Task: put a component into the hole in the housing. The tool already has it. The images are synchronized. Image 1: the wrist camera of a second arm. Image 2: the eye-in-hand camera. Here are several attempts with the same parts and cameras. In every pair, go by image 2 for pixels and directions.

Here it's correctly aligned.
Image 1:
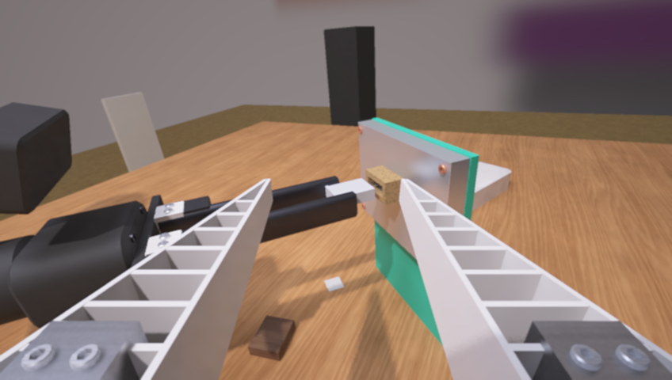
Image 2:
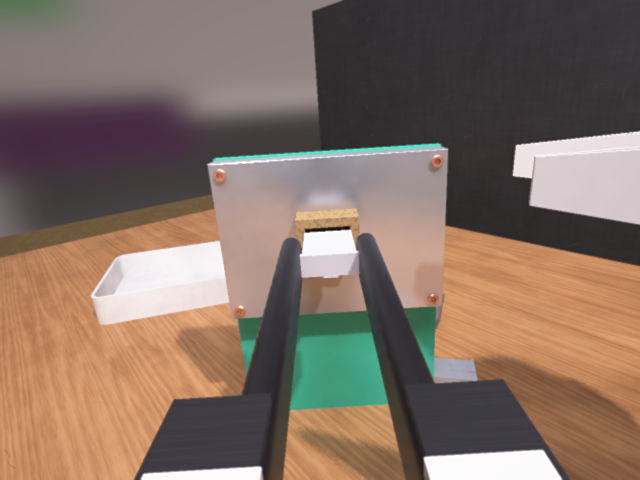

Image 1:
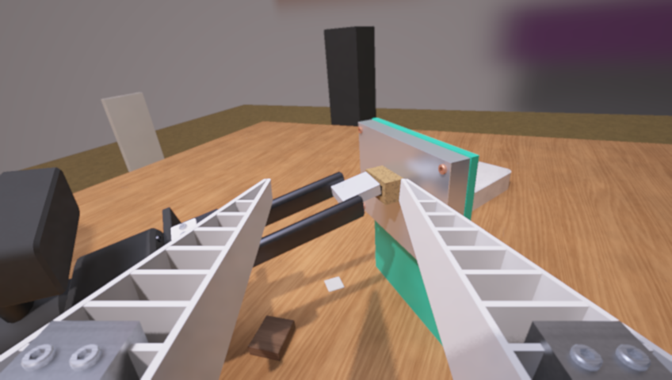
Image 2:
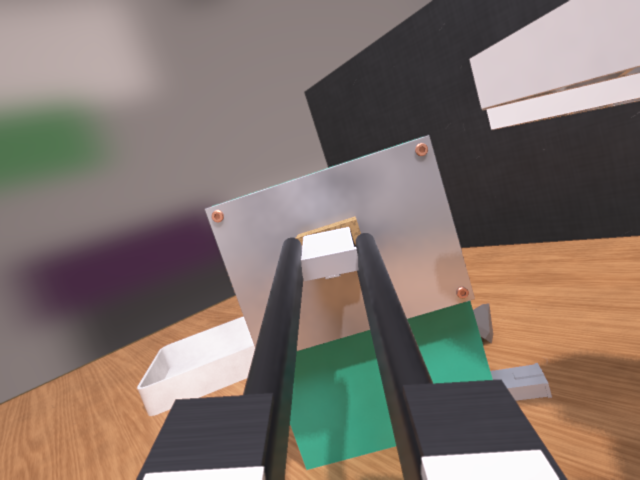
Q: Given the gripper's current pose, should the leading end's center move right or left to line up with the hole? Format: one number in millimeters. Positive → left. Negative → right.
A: -1.3
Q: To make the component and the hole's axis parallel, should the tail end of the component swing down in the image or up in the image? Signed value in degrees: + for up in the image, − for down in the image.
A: 11
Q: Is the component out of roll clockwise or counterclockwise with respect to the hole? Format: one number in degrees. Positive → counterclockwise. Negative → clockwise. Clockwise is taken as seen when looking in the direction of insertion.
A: -6
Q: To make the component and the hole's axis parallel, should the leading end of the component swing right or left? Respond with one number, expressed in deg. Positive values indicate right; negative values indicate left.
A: 3
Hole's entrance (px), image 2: [331, 247]
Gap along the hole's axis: 1.0 mm
